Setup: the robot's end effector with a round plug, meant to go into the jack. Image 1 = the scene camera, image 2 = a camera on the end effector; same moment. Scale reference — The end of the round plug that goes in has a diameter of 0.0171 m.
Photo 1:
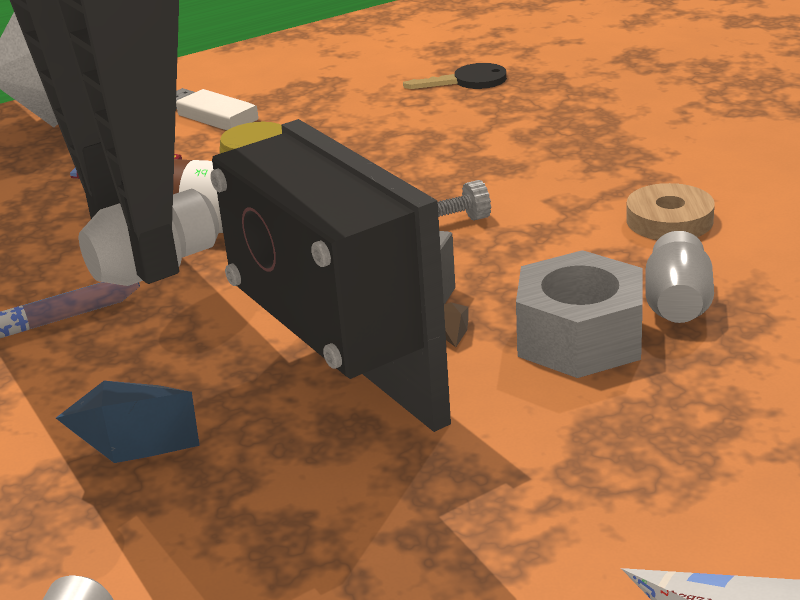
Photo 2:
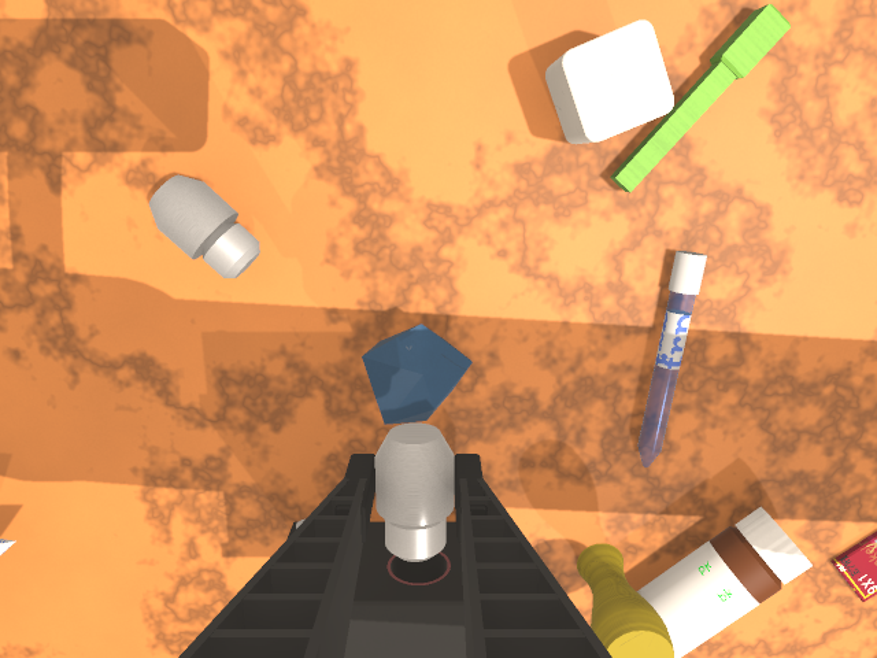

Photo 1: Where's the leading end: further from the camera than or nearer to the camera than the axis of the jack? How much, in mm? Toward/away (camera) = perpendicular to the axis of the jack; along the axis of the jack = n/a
Nearer, 7 mm
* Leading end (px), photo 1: (208, 215)
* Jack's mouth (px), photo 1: (258, 239)
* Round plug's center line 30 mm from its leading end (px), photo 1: (108, 249)
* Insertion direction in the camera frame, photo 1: [0.83, -0.34, 0.45]
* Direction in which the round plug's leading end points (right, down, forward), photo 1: [0.83, -0.34, 0.45]
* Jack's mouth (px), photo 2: (419, 565)
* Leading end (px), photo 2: (415, 549)
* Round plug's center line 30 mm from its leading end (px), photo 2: (414, 451)
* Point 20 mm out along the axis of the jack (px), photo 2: (418, 507)
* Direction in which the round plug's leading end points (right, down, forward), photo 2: [0.00, 0.97, 0.25]
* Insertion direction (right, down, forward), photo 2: [0.00, 0.97, 0.25]
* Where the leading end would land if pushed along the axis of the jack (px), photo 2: (416, 592)
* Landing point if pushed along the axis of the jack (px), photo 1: (253, 199)
